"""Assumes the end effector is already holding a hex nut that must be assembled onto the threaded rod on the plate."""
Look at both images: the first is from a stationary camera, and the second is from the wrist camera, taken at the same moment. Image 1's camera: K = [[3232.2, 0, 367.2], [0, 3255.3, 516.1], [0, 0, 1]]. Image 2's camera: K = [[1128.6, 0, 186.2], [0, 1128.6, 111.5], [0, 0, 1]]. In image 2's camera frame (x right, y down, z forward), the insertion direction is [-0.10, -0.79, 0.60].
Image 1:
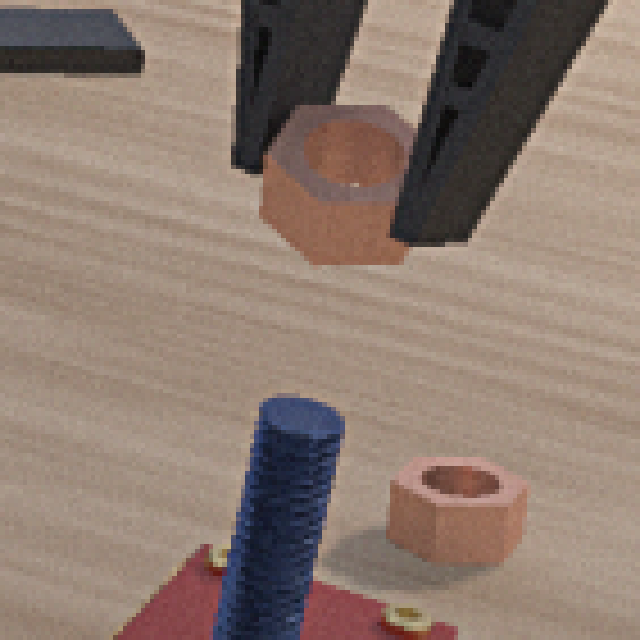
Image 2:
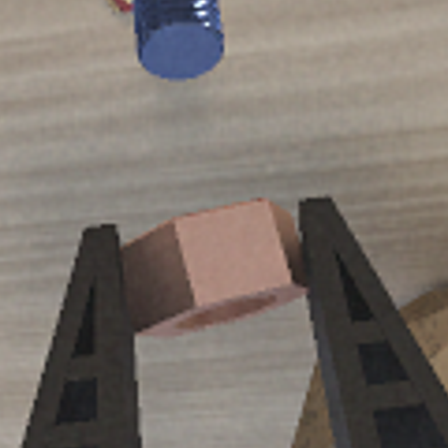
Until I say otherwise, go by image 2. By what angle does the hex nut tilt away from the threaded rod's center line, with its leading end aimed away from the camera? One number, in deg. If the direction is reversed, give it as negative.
-19

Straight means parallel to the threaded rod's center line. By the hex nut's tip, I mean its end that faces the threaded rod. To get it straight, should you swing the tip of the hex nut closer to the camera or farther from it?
farther

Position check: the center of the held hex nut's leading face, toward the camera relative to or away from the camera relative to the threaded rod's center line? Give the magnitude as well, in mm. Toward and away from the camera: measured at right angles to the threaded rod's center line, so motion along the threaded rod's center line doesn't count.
0.0 mm

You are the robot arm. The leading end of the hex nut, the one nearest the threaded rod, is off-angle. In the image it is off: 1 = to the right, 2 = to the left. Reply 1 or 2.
2

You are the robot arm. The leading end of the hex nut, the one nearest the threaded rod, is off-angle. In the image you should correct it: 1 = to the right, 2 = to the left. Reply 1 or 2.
1
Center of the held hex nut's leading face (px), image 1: (345, 216)
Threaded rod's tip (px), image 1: (302, 413)
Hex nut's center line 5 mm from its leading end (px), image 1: (350, 179)
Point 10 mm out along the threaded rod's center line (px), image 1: (321, 328)
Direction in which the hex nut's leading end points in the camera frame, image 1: [-0.12, 0.70, 0.70]
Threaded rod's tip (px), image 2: (181, 54)
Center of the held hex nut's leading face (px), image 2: (203, 229)
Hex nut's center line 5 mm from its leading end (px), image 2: (217, 277)
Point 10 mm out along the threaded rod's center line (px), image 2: (190, 126)
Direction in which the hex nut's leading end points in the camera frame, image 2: [-0.26, -0.91, 0.31]
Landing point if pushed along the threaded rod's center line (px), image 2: (181, 54)
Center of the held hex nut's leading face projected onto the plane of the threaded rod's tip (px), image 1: (303, 413)
